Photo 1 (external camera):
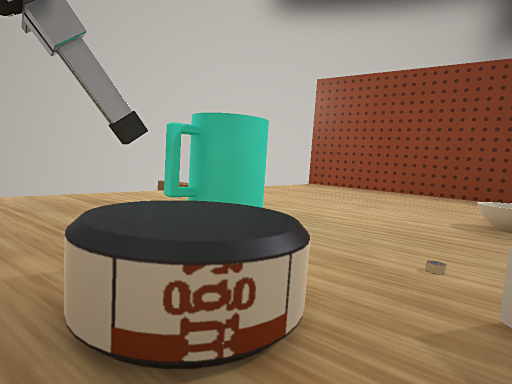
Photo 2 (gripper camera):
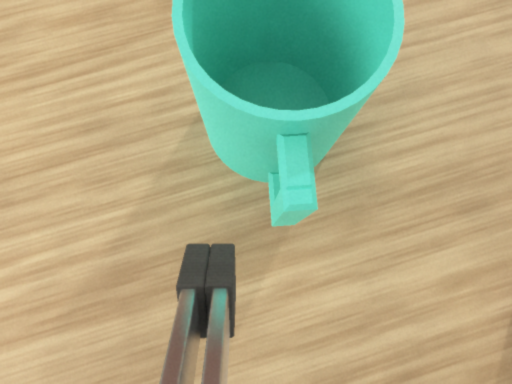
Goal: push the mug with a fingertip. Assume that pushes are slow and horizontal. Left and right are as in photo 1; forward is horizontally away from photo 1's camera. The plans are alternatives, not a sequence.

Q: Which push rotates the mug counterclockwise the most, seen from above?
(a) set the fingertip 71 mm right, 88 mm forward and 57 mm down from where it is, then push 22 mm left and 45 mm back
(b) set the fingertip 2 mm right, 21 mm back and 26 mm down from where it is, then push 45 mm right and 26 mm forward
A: (a)
